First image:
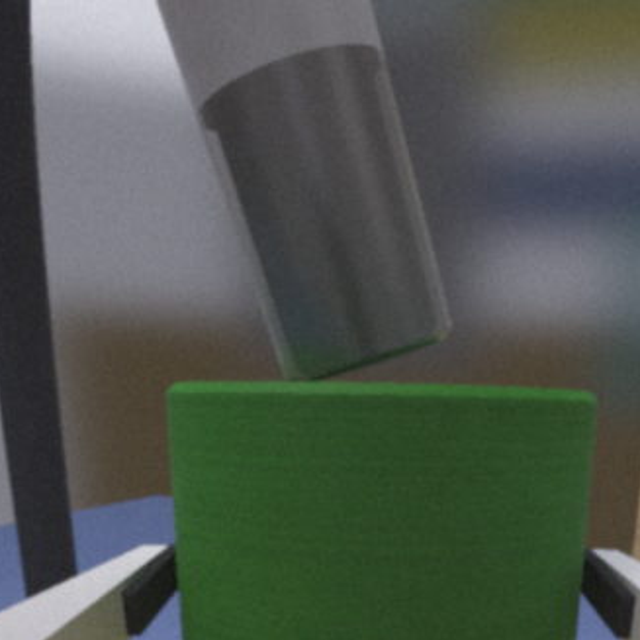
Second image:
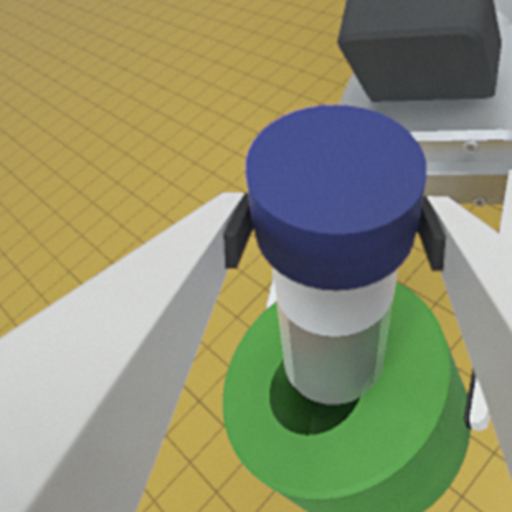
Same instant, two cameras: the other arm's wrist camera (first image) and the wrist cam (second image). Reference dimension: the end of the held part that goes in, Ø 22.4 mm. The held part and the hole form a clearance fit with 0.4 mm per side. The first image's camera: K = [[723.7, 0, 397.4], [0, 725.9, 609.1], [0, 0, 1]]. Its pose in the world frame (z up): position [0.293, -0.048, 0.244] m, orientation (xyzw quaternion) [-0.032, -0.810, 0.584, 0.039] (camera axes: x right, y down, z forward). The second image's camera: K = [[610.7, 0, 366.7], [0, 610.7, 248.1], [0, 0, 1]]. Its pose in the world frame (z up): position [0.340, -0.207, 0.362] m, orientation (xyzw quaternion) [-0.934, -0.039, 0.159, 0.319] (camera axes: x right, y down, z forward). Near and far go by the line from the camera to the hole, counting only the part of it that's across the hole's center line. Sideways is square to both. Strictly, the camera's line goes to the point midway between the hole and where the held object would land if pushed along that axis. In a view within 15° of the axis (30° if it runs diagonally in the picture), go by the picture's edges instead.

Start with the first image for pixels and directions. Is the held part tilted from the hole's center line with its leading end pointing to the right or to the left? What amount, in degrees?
Right, 17.9°

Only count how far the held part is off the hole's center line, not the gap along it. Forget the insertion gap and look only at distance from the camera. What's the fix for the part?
Move it away from the camera.

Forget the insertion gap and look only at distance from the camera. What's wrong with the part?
Too close to the camera.

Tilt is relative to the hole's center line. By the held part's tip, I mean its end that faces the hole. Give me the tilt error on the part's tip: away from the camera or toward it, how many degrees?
Away from the camera, 6.5°

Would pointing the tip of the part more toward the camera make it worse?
No

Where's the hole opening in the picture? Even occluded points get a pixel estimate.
[401, 390]

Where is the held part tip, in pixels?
[370, 361]

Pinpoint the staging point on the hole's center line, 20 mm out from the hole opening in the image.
[404, 230]

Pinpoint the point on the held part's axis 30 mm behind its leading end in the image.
[291, 96]

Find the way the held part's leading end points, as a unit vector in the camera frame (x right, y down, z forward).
[0.29, 0.89, 0.36]

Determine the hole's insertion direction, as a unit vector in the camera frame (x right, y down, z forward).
[-0.02, 0.96, 0.27]

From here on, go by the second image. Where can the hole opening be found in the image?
[315, 385]

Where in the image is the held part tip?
[334, 359]

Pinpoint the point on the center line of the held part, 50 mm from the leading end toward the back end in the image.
[336, 215]

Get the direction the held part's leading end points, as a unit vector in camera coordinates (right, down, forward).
[-0.05, 0.61, 0.79]

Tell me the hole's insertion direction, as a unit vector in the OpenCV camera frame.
[0.28, 0.57, 0.78]

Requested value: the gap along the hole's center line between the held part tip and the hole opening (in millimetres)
3 mm

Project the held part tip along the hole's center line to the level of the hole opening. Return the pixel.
[338, 365]

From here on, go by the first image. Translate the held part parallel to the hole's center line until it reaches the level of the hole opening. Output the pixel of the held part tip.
[370, 388]

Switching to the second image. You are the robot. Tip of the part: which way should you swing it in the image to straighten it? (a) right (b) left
a
